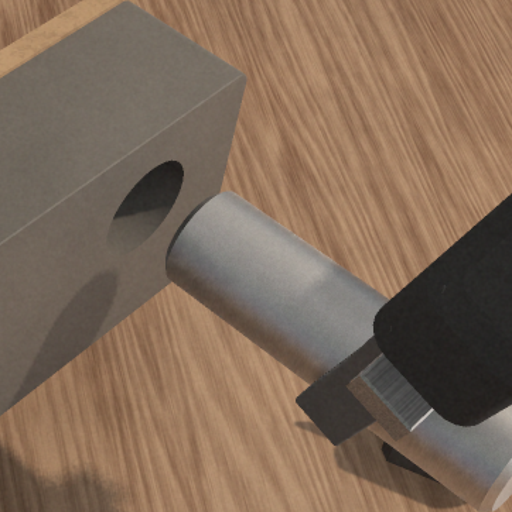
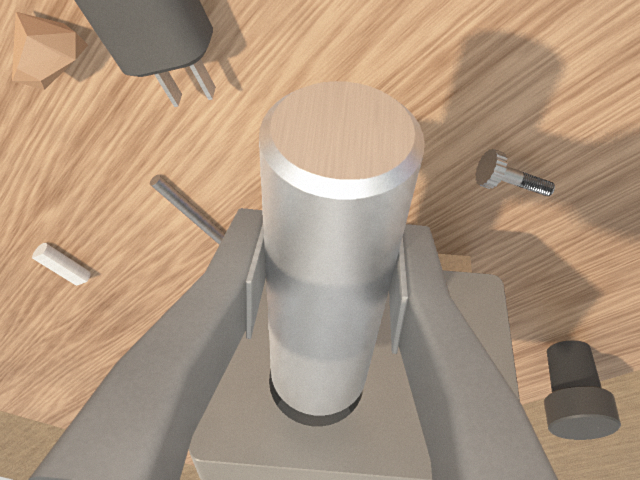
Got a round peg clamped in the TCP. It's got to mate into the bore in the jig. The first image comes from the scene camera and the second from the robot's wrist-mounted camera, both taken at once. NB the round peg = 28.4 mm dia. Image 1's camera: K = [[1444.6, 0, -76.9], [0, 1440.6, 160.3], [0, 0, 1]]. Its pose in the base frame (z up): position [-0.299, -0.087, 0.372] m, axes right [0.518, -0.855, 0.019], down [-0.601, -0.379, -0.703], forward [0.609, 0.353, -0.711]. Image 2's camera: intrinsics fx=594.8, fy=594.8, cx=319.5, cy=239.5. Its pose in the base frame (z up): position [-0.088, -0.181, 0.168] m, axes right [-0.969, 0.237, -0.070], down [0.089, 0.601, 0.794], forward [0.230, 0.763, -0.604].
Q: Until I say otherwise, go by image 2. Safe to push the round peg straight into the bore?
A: No. Move the round peg 5 mm away from the viewer. Then guide it straight in.
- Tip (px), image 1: [196, 232]
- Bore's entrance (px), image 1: [145, 208]
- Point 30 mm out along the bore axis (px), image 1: [232, 272]
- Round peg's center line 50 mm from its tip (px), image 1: [354, 345]
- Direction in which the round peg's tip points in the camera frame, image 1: [-0.68, -0.53, 0.51]
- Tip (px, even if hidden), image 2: [318, 371]
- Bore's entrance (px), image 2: [316, 379]
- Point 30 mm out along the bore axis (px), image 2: [320, 336]
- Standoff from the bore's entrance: 17 mm
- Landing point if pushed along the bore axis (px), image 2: [316, 394]
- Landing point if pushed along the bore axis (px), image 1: [147, 196]
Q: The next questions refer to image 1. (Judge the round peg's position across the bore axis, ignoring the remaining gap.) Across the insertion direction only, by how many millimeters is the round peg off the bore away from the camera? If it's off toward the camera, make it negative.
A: -4 mm
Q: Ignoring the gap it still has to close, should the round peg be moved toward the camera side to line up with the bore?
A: No
